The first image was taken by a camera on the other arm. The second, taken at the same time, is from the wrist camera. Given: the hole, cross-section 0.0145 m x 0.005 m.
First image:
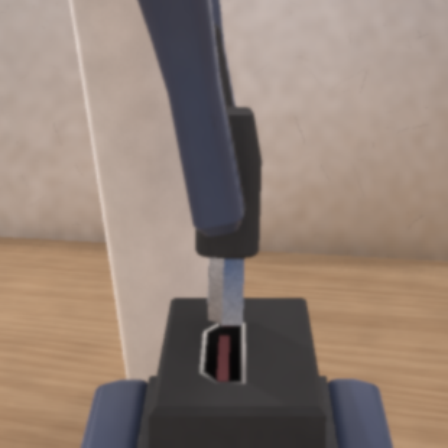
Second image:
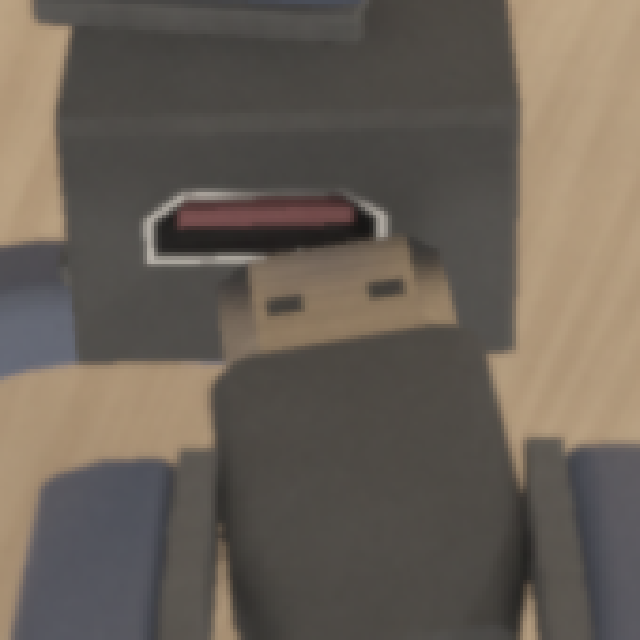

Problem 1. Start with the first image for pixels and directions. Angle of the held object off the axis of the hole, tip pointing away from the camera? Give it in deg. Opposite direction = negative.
-7.8

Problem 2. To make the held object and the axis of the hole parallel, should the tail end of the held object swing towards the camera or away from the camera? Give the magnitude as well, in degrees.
Towards, 7.8 degrees

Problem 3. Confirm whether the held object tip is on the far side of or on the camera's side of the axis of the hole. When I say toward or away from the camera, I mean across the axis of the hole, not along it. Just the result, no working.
Far side

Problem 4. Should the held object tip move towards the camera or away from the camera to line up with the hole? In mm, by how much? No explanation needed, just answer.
Towards, 4.1 mm

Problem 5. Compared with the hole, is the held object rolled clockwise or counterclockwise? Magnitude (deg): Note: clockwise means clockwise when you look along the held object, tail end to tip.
Counterclockwise, 2.5 degrees

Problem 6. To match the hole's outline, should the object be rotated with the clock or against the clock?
with

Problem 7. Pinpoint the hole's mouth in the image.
[223, 351]

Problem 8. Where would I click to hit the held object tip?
[223, 308]

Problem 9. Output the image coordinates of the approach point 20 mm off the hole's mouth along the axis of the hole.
[224, 207]

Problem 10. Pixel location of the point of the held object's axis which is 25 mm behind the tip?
[229, 127]

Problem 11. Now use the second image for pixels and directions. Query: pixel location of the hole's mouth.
[265, 225]

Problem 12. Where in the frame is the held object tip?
[328, 270]

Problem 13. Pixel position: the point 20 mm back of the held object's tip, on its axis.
[378, 552]

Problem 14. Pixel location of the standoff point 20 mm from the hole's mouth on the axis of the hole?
[254, 490]

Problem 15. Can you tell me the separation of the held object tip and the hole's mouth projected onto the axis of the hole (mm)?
4.0 mm

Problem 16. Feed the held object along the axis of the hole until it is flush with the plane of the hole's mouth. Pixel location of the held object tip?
[328, 223]

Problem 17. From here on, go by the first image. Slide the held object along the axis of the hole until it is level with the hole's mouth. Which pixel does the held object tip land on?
[223, 335]

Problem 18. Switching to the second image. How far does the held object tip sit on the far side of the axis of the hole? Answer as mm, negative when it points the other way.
-0.2

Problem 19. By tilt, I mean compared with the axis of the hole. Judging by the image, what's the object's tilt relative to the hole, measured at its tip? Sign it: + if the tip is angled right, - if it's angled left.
-7.9°

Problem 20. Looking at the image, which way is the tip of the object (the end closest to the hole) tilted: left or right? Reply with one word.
left

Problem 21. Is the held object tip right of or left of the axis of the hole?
Right

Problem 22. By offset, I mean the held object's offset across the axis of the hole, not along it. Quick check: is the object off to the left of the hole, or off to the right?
It's off to the right.
